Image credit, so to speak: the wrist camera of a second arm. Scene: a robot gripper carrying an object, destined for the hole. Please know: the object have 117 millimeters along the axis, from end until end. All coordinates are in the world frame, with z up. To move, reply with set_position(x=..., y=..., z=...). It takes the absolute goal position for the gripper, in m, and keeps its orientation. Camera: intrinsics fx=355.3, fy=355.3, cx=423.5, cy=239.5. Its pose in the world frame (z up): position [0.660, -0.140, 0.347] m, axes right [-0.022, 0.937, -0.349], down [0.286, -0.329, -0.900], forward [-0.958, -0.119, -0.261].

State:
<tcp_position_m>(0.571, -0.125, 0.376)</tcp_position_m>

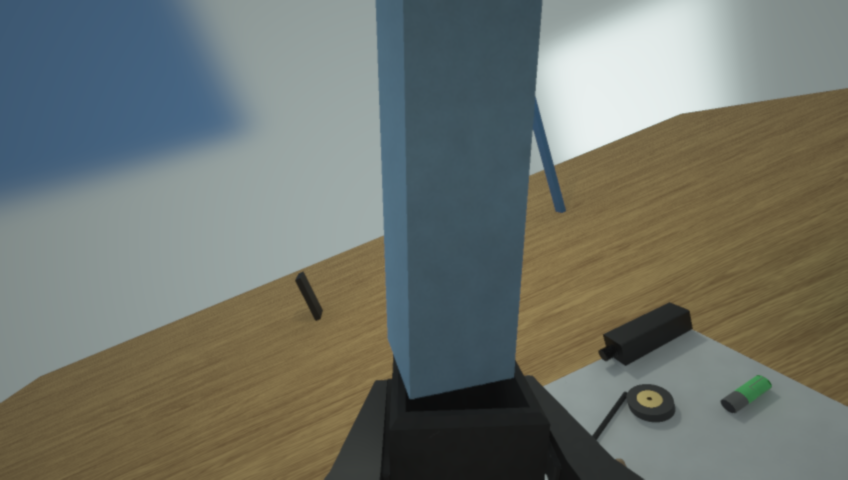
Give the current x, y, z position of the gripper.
(0.571, -0.125, 0.376)
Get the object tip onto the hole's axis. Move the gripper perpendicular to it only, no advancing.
set_position(x=0.571, y=-0.121, z=0.375)
